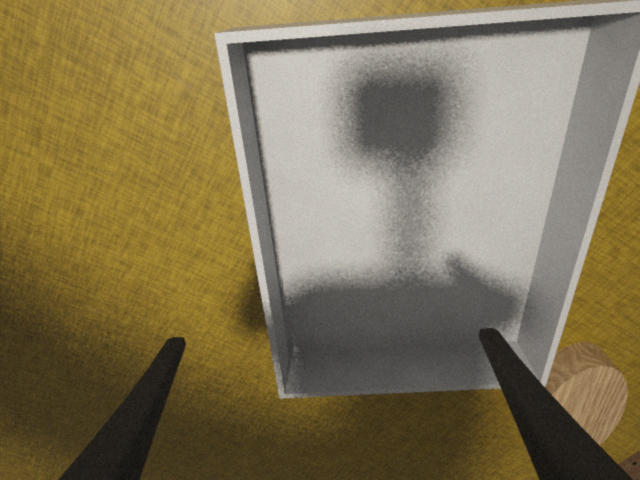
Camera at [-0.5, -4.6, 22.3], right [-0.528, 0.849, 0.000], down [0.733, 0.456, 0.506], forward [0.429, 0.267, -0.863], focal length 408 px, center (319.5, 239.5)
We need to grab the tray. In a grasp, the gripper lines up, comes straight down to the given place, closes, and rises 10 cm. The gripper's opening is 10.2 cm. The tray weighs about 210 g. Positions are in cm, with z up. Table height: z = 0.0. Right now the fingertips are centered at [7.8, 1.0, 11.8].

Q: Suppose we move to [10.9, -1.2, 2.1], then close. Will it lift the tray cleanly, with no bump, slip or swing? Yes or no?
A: Yes

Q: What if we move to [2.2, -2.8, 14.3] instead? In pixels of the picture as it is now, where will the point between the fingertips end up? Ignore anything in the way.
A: [326, 183]

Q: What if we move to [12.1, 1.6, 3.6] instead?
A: [296, 286]

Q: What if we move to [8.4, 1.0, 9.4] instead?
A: [321, 305]

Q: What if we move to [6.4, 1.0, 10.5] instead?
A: [351, 288]

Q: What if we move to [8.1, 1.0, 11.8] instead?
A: [326, 342]

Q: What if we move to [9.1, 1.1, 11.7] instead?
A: [315, 358]

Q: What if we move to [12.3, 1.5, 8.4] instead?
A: [285, 350]
